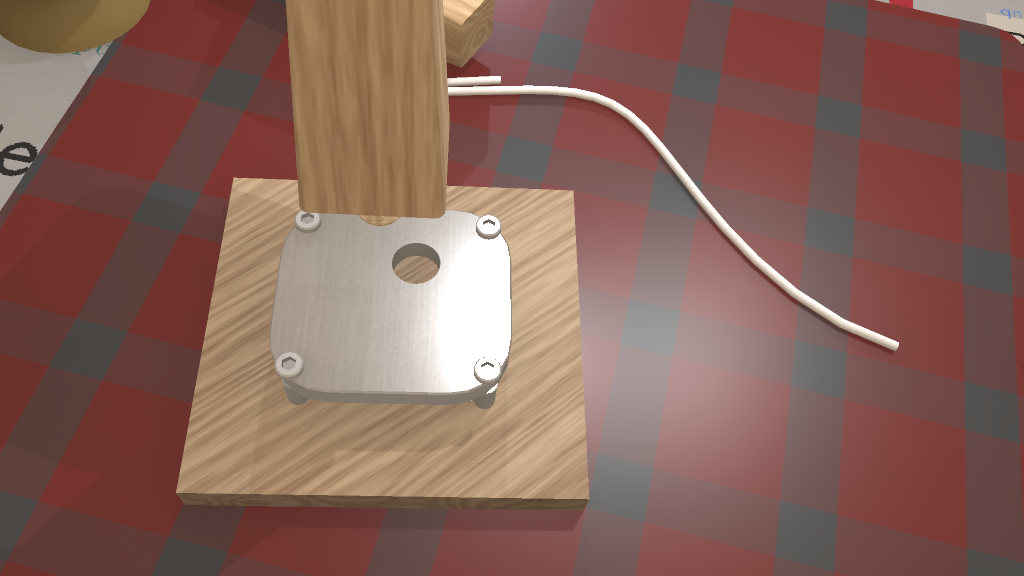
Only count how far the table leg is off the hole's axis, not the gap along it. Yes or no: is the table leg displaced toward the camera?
Yes

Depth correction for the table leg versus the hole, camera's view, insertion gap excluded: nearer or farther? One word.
farther

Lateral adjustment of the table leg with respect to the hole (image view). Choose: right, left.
Right

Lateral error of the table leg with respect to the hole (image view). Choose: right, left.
Left

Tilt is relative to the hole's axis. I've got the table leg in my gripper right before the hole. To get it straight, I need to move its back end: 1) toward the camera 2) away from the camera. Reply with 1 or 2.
1
